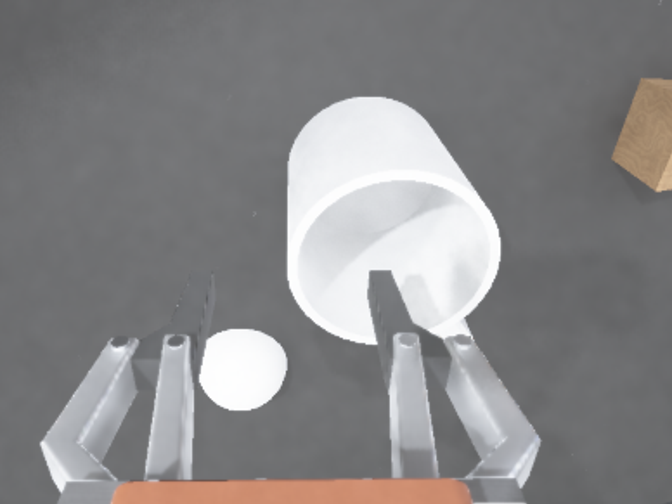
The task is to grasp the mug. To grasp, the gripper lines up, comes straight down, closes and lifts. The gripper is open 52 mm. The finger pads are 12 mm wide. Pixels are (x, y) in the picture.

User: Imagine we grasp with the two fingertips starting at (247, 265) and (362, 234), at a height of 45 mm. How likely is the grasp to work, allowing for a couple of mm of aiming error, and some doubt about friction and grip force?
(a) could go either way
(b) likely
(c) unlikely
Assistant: b
